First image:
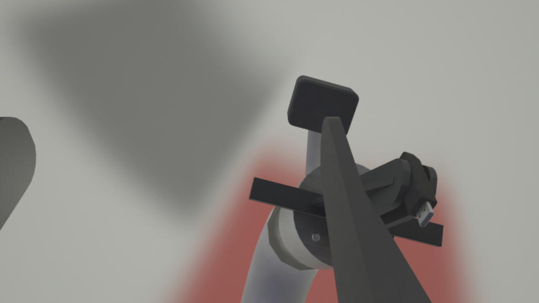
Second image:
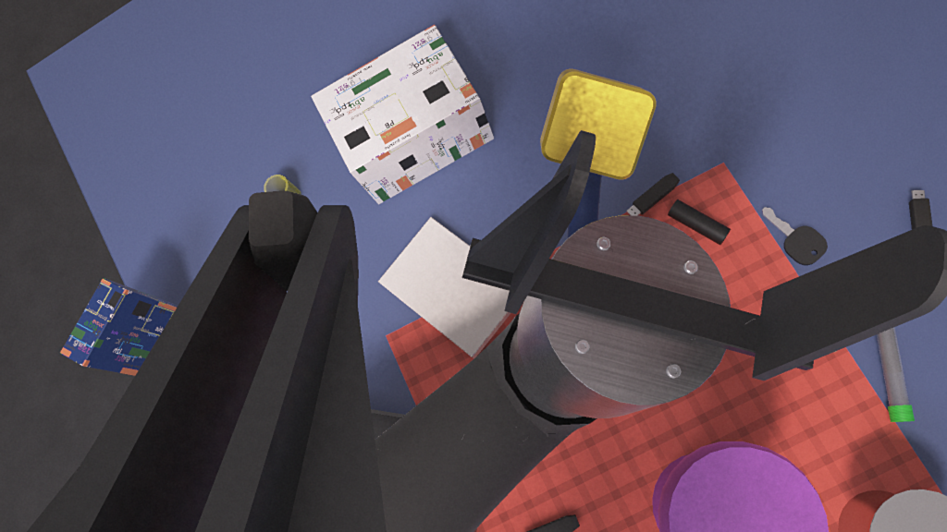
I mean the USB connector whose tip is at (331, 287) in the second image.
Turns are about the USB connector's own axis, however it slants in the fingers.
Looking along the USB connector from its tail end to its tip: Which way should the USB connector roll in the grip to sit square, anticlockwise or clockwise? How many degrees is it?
5 deg clockwise
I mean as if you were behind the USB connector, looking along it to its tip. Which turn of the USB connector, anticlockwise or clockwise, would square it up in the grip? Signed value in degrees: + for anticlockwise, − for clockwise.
-5
